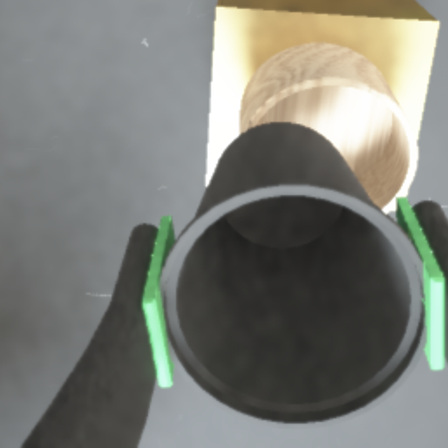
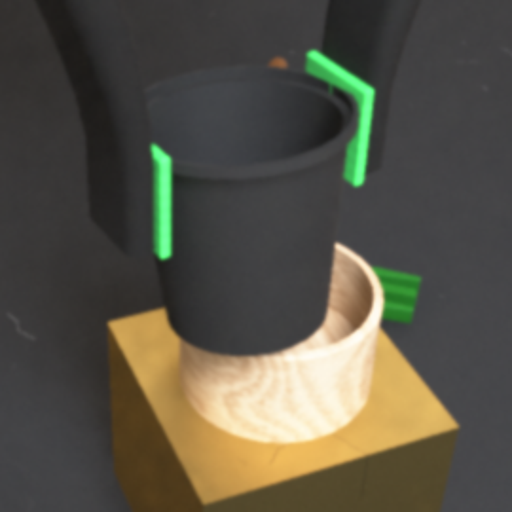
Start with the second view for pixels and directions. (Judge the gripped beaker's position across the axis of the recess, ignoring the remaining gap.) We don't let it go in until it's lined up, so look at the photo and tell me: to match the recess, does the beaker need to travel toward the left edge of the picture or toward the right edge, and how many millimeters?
Toward the right edge, 6 mm
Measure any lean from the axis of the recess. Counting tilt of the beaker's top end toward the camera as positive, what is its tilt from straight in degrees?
-6°
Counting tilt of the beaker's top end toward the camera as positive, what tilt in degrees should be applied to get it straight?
6°
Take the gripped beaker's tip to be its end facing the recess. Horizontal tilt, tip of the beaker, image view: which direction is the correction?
Left
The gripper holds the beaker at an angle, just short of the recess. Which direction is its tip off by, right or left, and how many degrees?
Right, 5 degrees
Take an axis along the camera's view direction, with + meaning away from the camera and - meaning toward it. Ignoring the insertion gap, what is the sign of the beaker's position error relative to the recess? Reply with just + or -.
-
